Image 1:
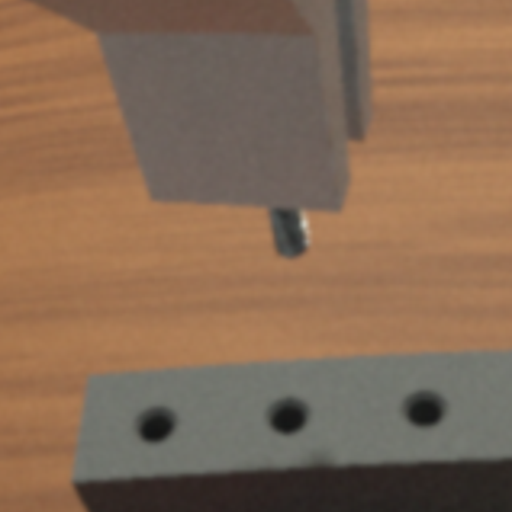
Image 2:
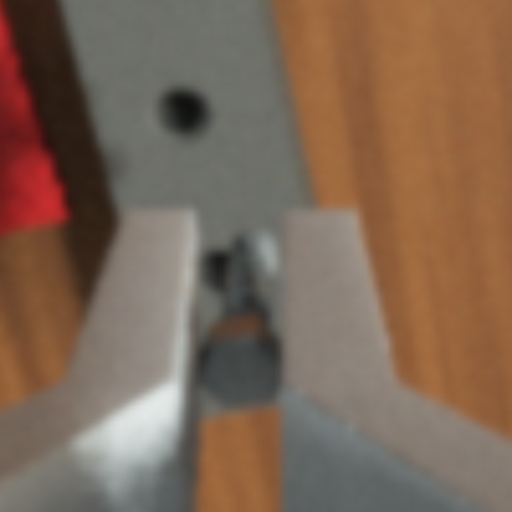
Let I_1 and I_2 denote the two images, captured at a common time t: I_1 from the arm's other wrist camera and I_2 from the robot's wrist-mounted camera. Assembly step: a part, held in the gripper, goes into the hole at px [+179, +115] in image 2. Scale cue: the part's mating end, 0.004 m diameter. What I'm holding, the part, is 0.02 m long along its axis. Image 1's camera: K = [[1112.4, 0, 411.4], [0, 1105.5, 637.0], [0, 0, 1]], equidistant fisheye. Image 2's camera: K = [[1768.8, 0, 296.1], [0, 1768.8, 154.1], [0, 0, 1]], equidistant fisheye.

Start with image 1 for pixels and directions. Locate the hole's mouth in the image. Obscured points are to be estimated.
(287,416)
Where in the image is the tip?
(292,247)
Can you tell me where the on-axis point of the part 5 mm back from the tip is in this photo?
(286,218)
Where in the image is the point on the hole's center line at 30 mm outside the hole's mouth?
(253,255)
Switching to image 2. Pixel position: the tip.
(253,249)
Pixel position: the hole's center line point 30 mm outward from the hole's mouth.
(156,266)
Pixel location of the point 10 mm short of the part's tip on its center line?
(247,309)
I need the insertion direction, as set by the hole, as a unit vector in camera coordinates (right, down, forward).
[0.00, -0.42, 0.91]
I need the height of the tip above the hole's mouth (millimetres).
23.8 mm
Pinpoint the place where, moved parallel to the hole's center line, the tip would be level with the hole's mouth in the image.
(258,132)
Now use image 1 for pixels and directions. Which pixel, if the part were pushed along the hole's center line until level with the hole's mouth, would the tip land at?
(313,373)
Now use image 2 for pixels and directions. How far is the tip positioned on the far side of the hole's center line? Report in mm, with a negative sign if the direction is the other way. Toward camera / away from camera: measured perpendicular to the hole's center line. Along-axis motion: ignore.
1.0
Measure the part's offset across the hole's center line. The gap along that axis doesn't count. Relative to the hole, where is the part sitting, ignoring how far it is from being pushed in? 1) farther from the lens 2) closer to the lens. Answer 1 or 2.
1
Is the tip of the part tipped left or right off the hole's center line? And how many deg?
Right, 2°
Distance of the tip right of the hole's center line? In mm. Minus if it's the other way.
7.8
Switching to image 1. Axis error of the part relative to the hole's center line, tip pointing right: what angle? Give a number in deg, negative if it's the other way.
1
